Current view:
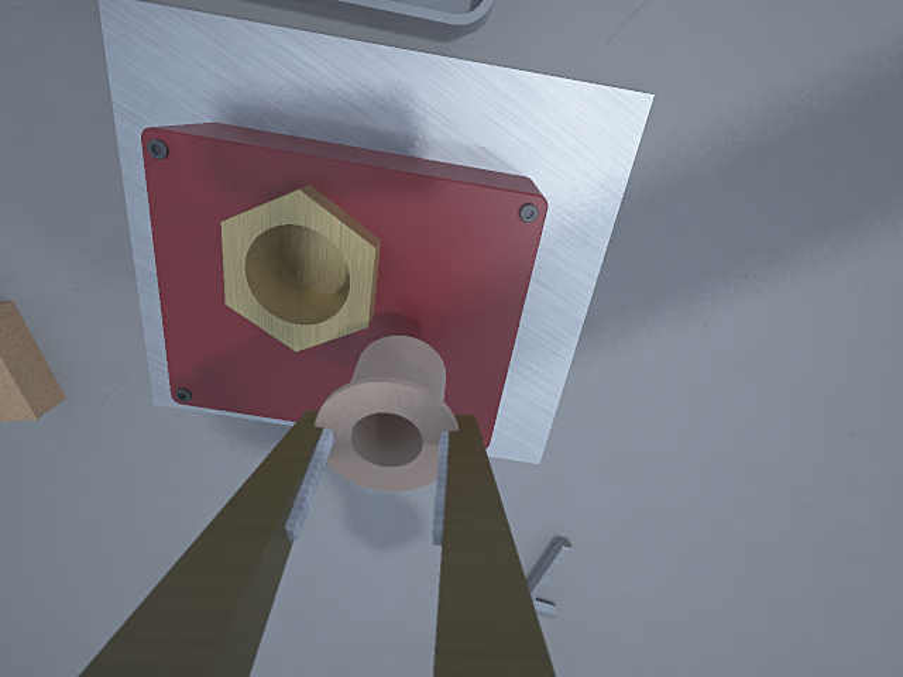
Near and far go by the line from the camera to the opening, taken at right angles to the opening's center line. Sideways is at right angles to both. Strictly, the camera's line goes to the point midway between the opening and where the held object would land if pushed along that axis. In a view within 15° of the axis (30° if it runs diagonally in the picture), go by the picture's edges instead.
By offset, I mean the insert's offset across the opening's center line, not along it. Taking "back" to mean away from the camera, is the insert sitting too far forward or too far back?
too far back
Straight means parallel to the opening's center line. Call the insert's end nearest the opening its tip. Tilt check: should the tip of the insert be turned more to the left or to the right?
right
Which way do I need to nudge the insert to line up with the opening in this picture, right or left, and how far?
Left, 40.4 mm
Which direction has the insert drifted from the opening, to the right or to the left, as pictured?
It has drifted to the right.
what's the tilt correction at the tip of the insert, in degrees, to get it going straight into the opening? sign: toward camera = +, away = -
-3.8°
